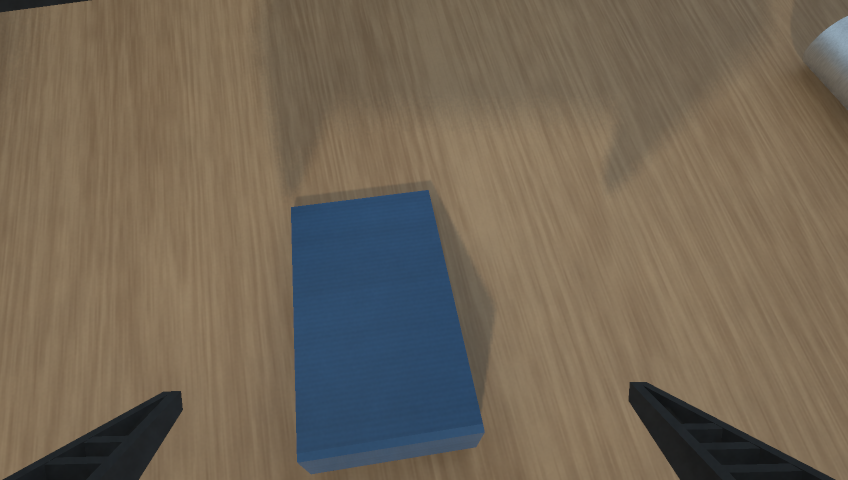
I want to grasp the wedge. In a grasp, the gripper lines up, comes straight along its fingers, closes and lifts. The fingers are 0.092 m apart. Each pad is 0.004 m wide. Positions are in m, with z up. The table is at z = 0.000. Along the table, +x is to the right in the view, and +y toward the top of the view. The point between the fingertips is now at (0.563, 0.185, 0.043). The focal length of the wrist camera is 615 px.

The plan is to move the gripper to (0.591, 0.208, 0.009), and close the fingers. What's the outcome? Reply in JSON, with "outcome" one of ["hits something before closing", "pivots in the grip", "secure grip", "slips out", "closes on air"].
{"outcome": "hits something before closing"}
